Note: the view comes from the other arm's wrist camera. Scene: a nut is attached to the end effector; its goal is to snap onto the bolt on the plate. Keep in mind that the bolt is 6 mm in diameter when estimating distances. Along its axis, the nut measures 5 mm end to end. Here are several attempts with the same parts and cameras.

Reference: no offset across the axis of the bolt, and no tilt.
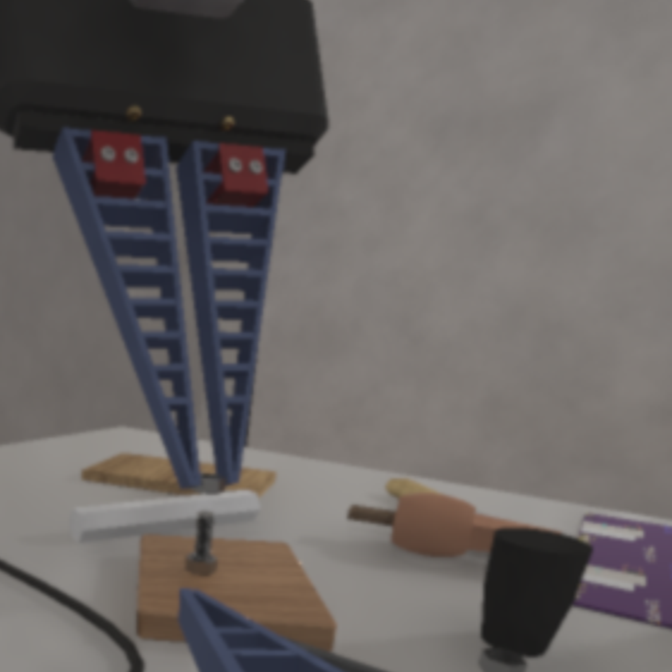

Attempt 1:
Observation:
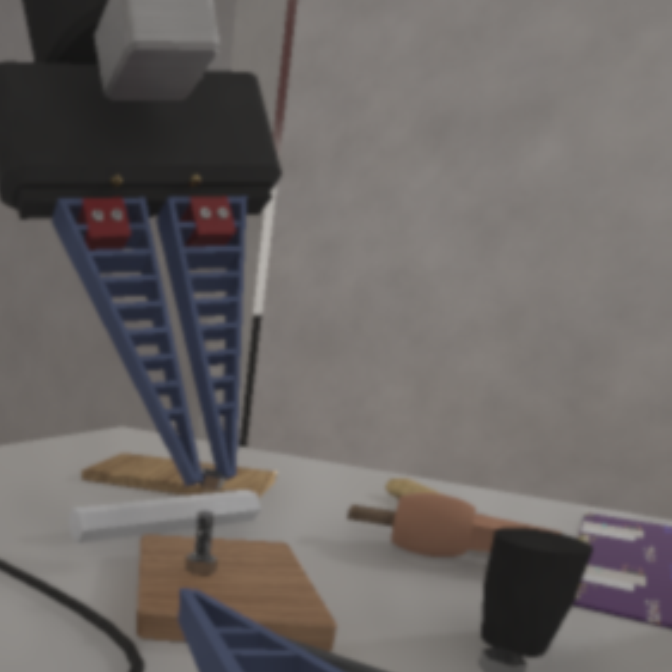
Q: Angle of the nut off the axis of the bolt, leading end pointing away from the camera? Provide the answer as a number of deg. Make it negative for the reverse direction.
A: 5
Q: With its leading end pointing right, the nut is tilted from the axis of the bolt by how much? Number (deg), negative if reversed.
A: -12

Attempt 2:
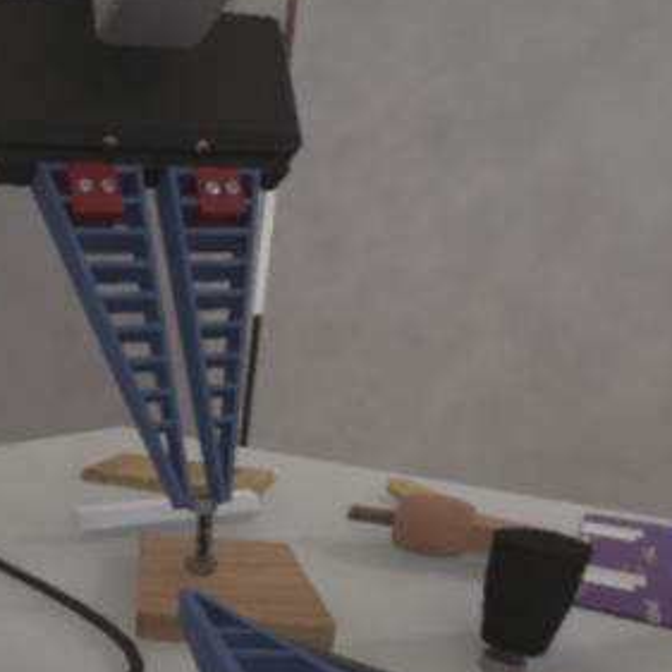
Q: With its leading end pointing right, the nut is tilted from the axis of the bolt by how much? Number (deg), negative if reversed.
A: -4

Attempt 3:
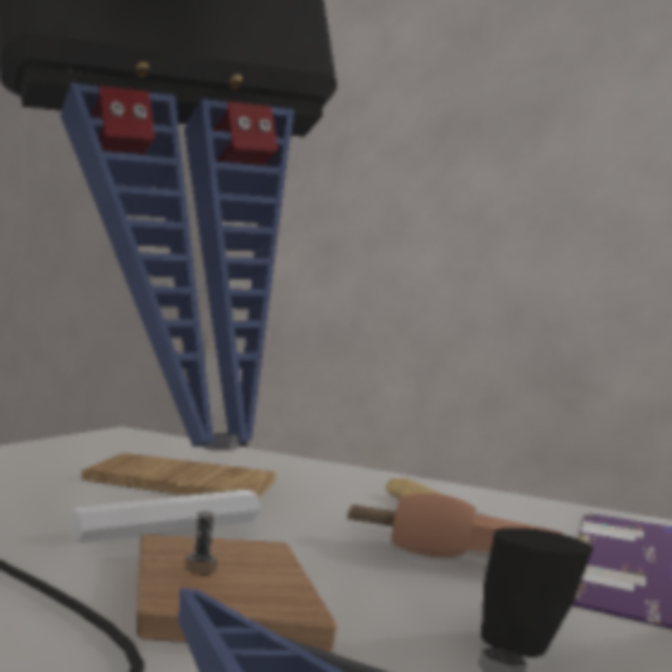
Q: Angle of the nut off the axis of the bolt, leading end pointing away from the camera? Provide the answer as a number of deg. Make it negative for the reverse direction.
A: -5
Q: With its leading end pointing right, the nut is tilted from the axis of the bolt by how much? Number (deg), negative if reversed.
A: 3

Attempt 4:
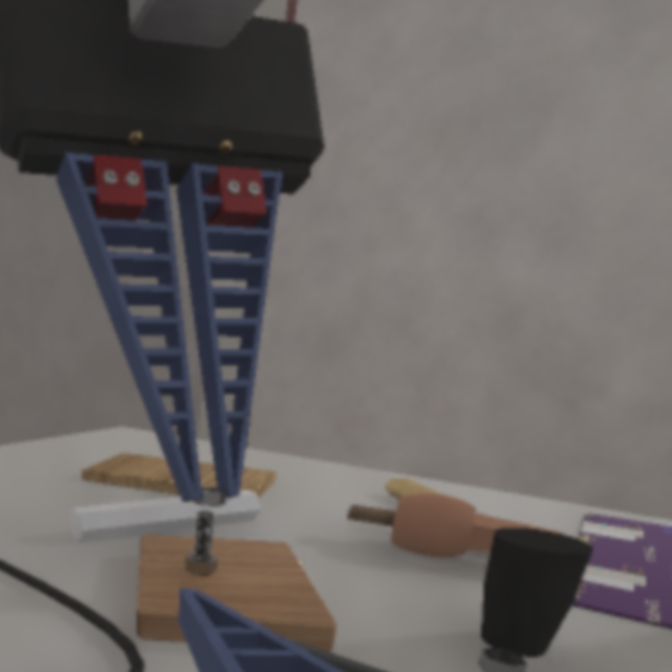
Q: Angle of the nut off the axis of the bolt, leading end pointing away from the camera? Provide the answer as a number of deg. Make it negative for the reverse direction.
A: -6
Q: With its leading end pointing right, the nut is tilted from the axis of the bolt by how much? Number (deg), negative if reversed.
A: 0

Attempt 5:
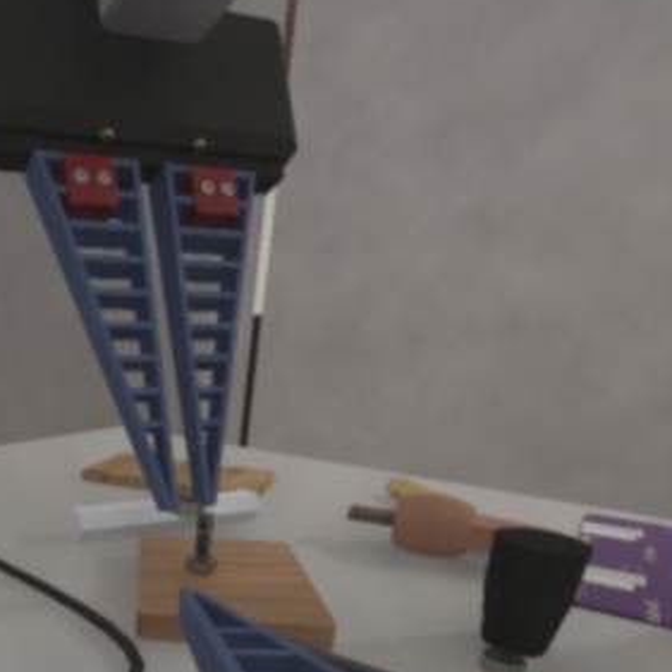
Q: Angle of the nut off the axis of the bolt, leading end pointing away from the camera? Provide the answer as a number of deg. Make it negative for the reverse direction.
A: 0
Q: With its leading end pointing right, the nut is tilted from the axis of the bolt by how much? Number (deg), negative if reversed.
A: 0
